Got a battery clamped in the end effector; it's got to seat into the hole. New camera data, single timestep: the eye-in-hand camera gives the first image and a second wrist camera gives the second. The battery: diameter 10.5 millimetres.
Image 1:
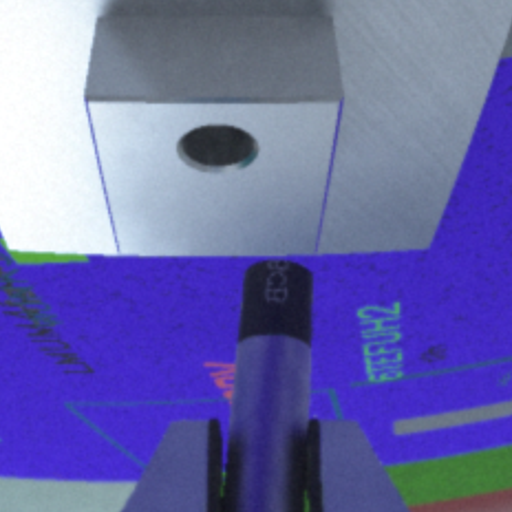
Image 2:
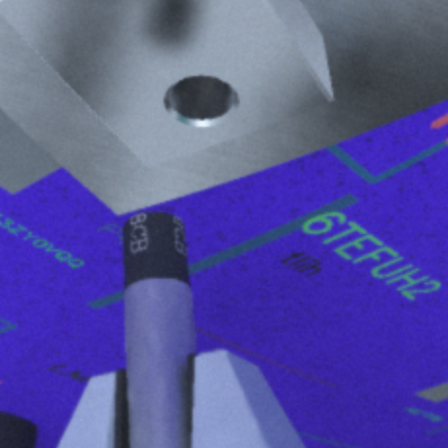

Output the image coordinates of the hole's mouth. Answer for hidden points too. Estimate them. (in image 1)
[217, 149]
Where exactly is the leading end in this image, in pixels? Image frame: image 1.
[278, 275]
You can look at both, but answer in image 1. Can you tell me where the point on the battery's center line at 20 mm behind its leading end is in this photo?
[271, 395]
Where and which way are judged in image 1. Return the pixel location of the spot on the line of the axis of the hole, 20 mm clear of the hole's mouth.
[218, 251]
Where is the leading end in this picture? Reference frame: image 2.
[153, 226]
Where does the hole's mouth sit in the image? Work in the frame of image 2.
[201, 102]
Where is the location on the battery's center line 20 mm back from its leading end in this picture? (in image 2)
[160, 332]
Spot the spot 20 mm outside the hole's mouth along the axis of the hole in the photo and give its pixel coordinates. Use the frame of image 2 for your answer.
[199, 188]
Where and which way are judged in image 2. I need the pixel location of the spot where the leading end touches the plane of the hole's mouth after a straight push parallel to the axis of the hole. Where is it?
[162, 119]
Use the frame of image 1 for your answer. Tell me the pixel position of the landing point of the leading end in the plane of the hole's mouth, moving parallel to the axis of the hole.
[271, 147]
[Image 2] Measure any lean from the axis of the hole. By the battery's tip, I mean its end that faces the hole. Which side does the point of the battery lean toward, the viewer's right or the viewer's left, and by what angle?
The viewer's left, 7°
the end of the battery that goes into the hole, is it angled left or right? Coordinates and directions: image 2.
left
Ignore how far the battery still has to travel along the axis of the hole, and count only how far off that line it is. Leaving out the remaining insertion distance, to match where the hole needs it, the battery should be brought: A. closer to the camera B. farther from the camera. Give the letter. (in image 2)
A
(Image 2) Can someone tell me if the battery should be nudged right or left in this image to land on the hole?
It should be nudged right.
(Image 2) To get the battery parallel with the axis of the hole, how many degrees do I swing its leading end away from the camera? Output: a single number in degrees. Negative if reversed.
0
